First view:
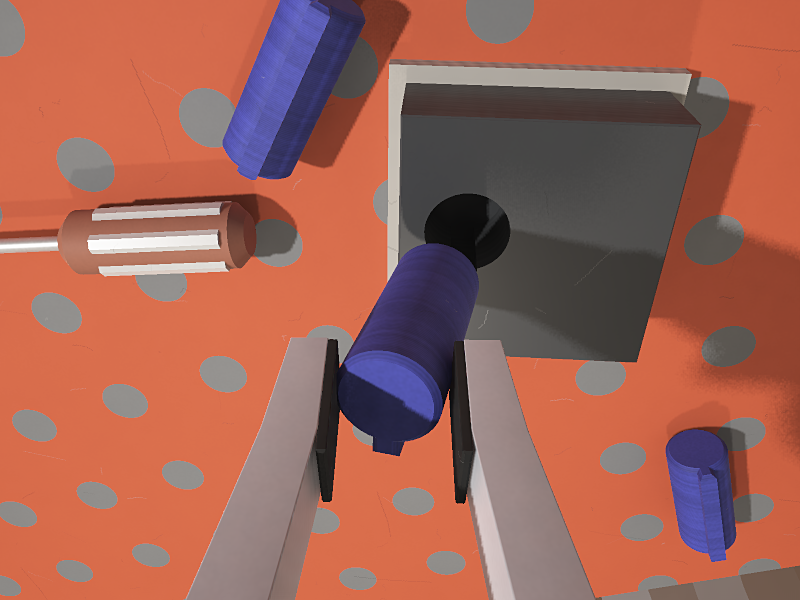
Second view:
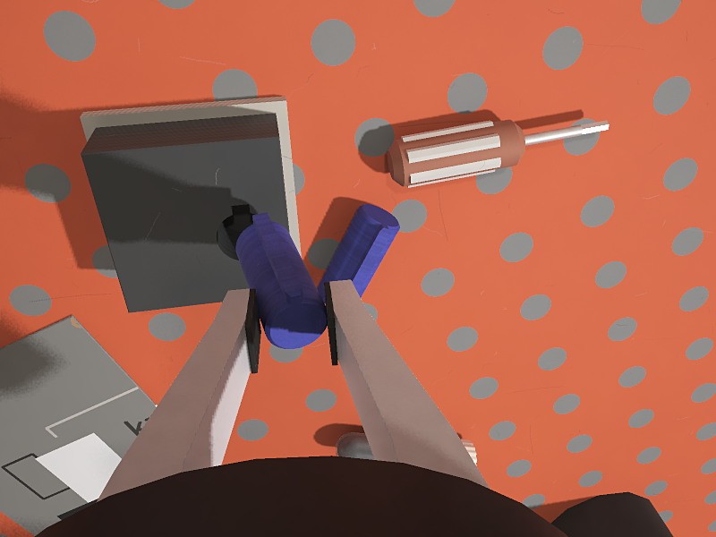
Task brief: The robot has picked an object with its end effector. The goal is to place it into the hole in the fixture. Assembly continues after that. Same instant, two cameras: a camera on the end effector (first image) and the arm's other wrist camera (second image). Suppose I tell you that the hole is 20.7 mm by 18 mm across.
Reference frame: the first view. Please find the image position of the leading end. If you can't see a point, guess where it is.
[437, 280]

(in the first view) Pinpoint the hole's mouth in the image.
[467, 232]

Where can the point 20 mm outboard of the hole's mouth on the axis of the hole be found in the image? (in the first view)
[470, 283]

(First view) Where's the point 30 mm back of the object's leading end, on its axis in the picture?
[401, 365]

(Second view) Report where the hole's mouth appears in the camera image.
[244, 237]

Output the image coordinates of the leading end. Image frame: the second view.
[263, 243]

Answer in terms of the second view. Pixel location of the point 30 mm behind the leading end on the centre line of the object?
[288, 303]

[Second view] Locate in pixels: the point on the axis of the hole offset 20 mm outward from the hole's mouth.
[245, 271]

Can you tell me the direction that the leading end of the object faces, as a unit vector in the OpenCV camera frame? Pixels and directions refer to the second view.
[-0.35, -0.56, 0.75]

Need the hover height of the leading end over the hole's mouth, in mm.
12.4 mm

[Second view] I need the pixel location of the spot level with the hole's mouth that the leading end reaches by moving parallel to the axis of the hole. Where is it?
[261, 223]

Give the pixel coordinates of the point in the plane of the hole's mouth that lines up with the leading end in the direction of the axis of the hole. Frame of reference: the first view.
[437, 249]

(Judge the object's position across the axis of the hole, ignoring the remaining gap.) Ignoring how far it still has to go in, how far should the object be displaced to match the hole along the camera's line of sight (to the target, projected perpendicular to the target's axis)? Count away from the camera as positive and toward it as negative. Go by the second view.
+4.8 mm

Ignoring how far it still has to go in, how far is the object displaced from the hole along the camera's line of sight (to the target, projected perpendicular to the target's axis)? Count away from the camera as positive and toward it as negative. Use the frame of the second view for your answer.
-4.8 mm

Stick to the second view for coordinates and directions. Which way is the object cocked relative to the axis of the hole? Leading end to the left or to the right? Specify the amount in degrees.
left, 11°

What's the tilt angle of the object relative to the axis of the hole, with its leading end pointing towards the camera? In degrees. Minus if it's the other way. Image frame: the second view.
3

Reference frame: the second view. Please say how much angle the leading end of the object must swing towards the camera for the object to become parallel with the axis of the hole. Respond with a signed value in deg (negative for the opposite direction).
-3

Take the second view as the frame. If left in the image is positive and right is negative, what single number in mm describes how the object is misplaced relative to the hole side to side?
-5.5 mm

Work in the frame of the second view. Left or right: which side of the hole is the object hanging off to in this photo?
right
